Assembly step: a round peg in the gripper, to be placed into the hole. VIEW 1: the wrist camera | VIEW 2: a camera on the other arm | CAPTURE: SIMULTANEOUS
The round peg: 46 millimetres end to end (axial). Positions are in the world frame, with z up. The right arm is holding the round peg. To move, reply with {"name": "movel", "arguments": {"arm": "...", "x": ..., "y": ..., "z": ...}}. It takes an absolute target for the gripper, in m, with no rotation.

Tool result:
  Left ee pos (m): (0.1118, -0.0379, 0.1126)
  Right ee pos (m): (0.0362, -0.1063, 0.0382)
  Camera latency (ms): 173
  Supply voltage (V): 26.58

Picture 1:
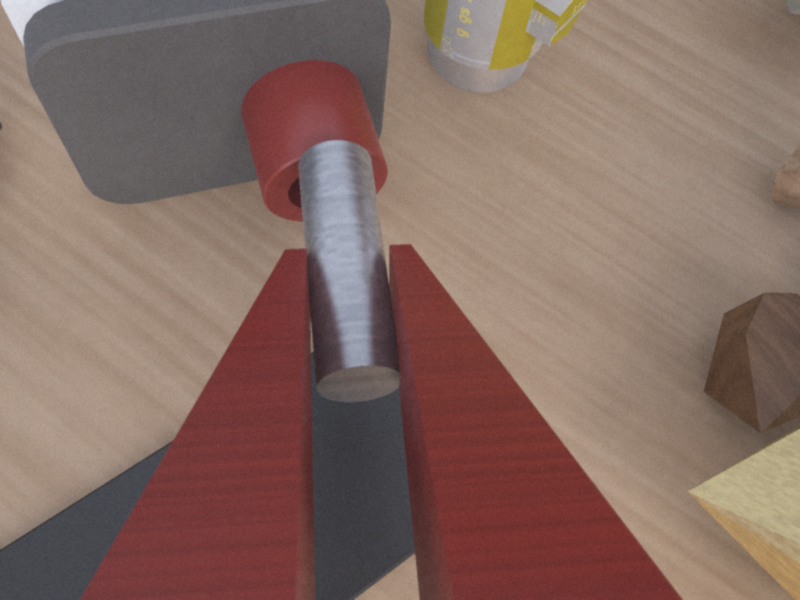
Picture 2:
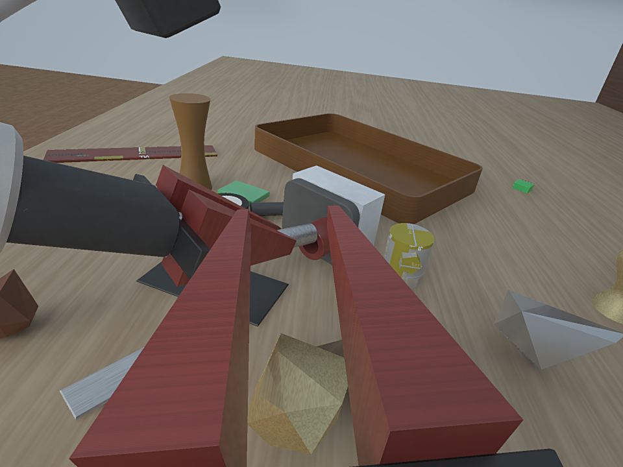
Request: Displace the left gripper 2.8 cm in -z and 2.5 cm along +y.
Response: {"name": "movel", "arguments": {"arm": "left", "x": 0.1118, "y": -0.0129, "z": 0.0846}}
